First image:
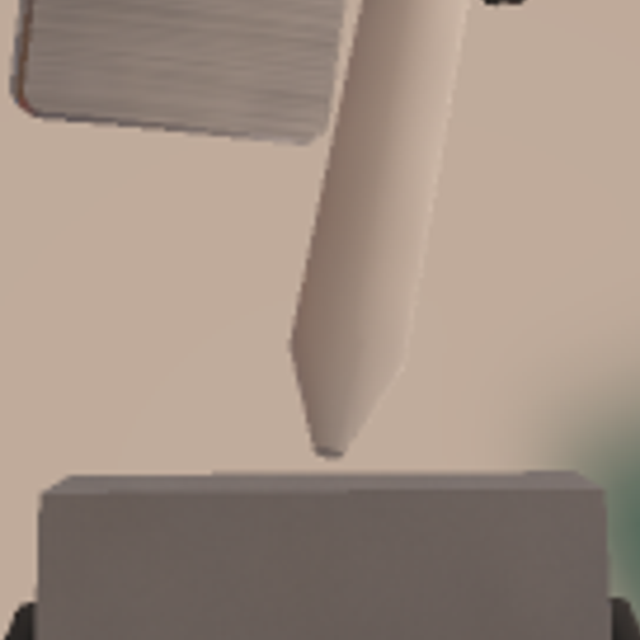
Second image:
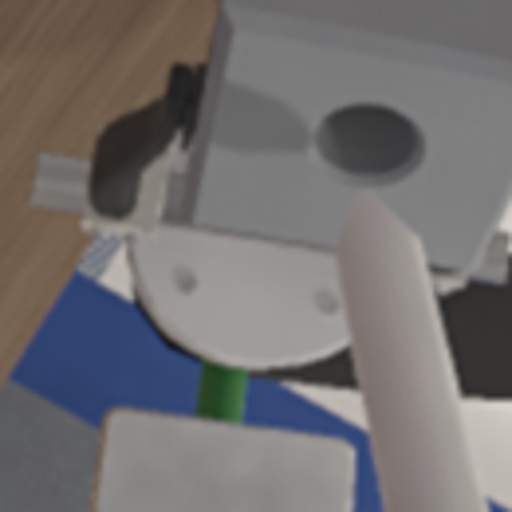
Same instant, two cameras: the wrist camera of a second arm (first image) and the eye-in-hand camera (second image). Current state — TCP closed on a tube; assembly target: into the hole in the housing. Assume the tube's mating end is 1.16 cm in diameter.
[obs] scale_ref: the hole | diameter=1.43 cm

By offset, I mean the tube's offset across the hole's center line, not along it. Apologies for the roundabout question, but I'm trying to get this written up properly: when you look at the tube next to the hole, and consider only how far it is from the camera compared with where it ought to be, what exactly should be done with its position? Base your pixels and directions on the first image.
Move it farther from the camera
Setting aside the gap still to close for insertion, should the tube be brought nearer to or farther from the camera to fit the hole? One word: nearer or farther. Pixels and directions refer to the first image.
farther
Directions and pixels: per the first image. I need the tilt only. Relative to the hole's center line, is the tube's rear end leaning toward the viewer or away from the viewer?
away
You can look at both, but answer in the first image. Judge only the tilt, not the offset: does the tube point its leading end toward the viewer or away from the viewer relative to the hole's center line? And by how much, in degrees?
3.8° toward
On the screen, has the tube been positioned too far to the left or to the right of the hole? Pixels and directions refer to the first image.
It has been positioned too far to the right.
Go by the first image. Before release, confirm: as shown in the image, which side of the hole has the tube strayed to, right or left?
Right
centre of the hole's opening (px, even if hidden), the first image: (321, 535)
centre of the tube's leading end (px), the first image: (328, 453)
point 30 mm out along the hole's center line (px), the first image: (319, 250)
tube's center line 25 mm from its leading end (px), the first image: (371, 228)
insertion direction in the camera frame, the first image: [0.01, 0.97, -0.23]
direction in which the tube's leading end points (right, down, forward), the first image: [-0.17, 0.94, -0.29]
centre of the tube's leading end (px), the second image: (365, 198)
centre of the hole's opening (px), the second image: (365, 146)
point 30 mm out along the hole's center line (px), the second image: (357, 316)
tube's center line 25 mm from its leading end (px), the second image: (397, 339)
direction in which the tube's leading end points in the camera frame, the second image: [-0.20, -0.83, 0.52]
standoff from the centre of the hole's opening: 7.6 mm
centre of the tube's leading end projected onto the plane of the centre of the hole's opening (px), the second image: (366, 159)
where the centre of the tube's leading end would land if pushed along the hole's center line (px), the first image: (329, 529)
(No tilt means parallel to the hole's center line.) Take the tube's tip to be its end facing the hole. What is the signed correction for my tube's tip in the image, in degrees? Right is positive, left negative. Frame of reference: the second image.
11.1°
